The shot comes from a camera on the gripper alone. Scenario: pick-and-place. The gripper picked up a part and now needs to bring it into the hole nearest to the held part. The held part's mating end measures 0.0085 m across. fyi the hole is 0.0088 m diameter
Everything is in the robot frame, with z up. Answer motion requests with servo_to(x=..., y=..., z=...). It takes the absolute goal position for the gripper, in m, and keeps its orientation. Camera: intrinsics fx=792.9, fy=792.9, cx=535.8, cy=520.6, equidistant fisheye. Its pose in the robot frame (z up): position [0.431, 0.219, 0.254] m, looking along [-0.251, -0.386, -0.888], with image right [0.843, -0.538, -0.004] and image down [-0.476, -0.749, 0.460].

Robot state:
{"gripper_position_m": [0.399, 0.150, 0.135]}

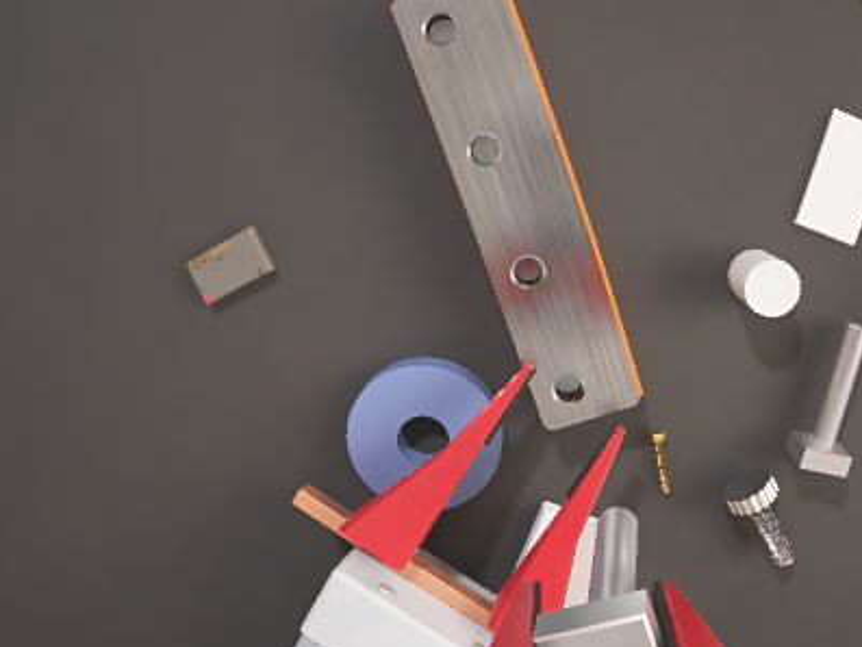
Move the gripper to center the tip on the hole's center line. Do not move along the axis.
servo_to(x=0.393, y=0.155, z=0.135)
